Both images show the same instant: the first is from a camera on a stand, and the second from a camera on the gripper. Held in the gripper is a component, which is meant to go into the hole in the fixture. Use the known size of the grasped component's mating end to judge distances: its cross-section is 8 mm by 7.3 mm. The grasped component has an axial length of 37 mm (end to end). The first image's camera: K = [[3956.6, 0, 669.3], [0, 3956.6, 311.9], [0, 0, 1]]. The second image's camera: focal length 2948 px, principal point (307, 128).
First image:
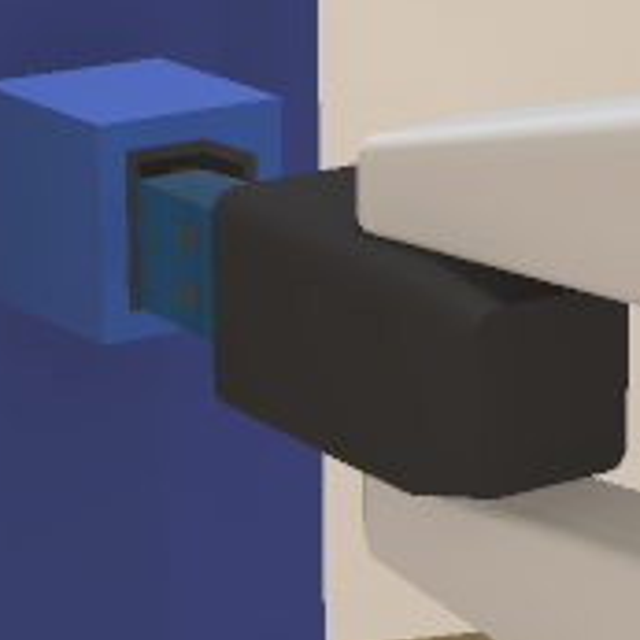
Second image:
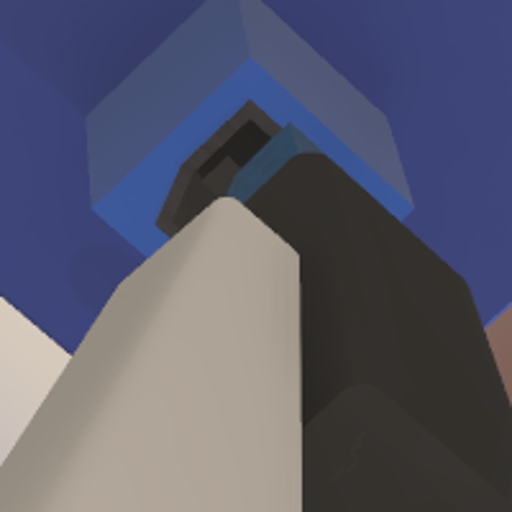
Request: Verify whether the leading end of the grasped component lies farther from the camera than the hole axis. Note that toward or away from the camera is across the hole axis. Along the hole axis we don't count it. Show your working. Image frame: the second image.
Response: The second image: tip at (293, 208), hole at (253, 208)
The first image: tip at (190, 234), hole at (192, 220)
Let g be the gap along the axis, d the offset away from the second image's camera, and s the offset to the right in the second image
s ≈ 2.3 mm
In the second image it looks 0.4 mm out along the axis: 0.41 g + 0.91 d - 0.01 s = 0.4
In the first image it looks 0.1 mm out along the axis: 0.57 g + 0.12 d - 0.81 s = 0.1
Solving: g = 3.7 mm, d = -1.2 mm
Answer: No
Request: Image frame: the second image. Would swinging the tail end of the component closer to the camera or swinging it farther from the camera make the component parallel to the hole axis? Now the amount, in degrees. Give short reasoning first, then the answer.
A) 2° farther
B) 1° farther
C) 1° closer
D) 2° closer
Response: If it were straight, the component would be seen about 25° from end-on
It's seen about 23° from end-on
Its tail end leans 25 - 23 = 2° closer to the camera, so its tip points farther from the camera
Answer: A
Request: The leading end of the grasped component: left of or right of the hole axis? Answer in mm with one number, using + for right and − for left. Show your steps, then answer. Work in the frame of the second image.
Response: Tip at (293, 208), hole at (253, 208)
Gap along the axis ≈ 3.7 mm
Pushed straight in, it lands at (288, 182)
Its miss has a component of 38.8 px right
Scale that way ≈ 17.16 px/mm
Offset = 38.8 / 17.16 = 2.3 mm
Answer: 2.3
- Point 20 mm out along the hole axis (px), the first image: (380, 290)
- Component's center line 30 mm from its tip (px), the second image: (349, 448)
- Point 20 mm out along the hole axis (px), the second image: (283, 364)
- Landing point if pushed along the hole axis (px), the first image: (157, 221)
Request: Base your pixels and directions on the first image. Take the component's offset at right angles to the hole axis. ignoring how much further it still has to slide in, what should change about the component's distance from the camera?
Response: make it farther
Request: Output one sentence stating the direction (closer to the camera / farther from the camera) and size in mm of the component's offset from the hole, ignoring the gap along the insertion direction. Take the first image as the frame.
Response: The component is 2.4 mm closer to the camera.
